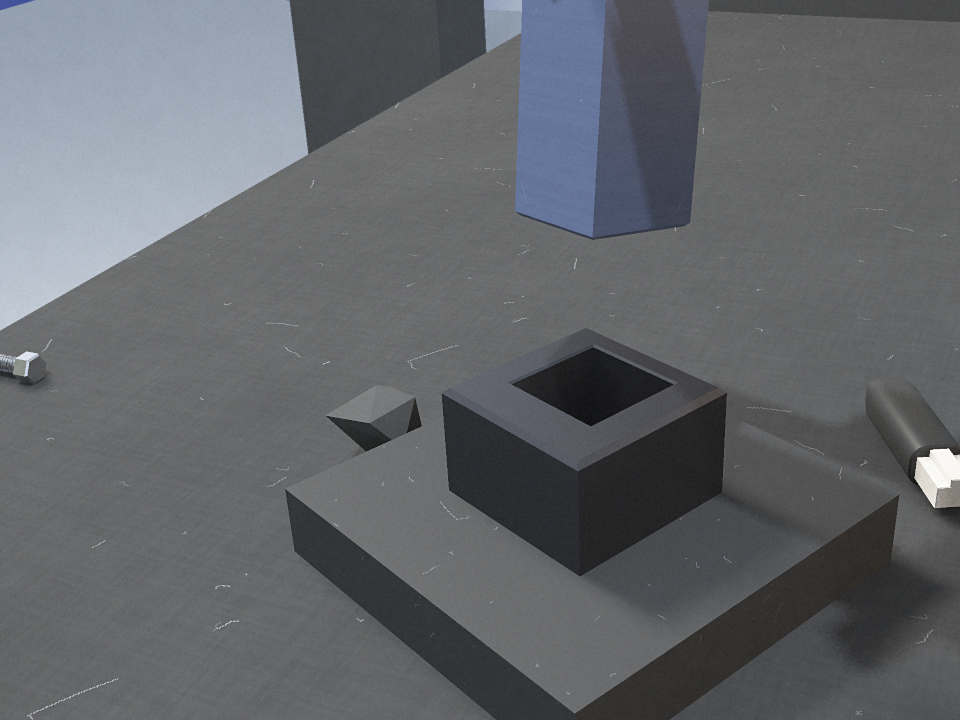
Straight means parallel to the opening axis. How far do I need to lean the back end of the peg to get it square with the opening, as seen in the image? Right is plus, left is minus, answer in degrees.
-3.7°

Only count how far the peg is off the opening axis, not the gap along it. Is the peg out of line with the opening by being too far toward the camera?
Yes

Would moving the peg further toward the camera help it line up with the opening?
No

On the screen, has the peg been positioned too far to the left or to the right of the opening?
It has been positioned too far to the right.

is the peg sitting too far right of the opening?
yes

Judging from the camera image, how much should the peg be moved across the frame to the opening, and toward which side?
2.4 mm toward the left

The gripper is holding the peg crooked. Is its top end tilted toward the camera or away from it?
away

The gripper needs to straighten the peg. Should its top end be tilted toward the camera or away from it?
toward

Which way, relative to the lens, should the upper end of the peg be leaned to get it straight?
Toward the lens
